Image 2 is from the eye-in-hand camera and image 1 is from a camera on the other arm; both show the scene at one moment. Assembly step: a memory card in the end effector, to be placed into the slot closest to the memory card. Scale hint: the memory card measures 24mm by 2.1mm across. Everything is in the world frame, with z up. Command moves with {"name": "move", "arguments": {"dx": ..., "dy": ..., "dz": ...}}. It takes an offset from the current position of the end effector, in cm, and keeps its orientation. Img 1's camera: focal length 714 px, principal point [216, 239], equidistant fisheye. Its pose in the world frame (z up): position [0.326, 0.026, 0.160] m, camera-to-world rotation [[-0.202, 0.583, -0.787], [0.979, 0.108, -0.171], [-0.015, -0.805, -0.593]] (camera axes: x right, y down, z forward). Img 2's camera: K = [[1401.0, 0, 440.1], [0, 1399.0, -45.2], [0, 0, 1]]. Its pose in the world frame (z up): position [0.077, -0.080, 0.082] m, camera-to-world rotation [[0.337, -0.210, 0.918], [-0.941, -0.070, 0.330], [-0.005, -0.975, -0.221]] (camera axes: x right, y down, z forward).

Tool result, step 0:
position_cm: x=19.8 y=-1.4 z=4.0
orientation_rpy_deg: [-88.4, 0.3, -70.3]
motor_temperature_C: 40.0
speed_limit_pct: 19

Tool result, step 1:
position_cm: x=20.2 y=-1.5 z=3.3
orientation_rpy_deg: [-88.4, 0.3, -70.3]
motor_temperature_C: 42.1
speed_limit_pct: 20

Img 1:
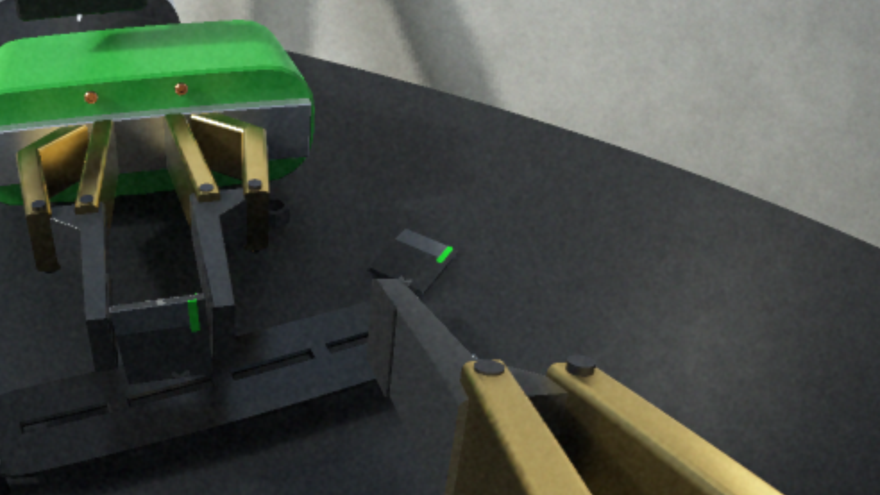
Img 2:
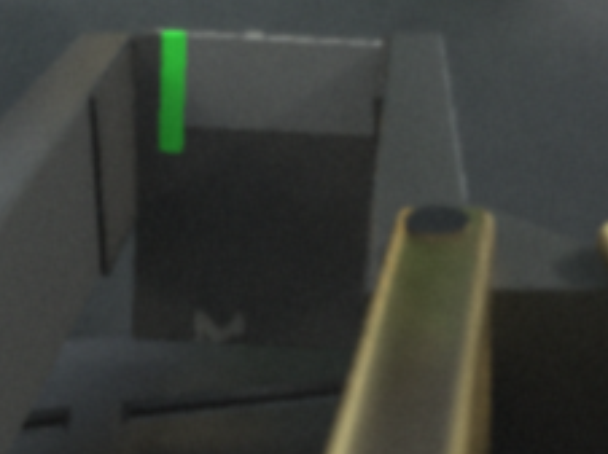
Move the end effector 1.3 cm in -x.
{"name": "move", "arguments": {"dx": -1.3, "dy": 0.0, "dz": 0.0}}
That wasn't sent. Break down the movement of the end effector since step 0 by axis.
x=0.4 y=-0.1 z=-0.7
